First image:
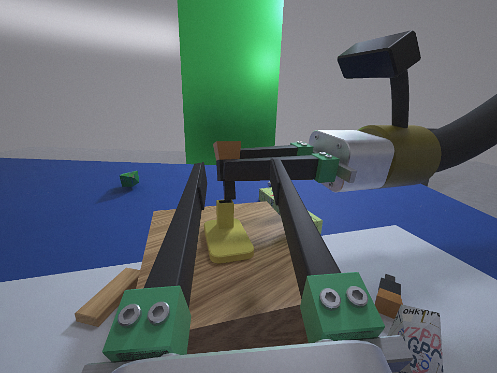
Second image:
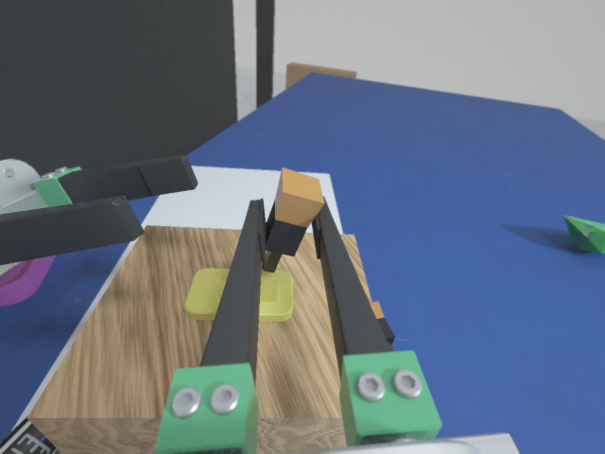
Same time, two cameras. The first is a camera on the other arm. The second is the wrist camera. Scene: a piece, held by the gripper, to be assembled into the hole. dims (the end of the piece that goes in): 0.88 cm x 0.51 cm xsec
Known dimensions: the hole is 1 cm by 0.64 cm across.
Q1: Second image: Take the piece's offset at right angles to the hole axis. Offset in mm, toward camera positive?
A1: 4.1 mm
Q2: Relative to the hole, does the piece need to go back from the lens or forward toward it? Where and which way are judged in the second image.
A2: Back from the lens, 4.1 mm.
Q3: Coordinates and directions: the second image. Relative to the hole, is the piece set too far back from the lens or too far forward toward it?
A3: Too far forward toward the lens, 4.1 mm.
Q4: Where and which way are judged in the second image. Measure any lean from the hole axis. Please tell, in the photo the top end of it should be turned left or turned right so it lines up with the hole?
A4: left
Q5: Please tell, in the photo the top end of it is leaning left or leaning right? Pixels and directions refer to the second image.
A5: right
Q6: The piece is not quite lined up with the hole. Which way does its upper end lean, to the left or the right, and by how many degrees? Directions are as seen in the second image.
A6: To the right, 16°
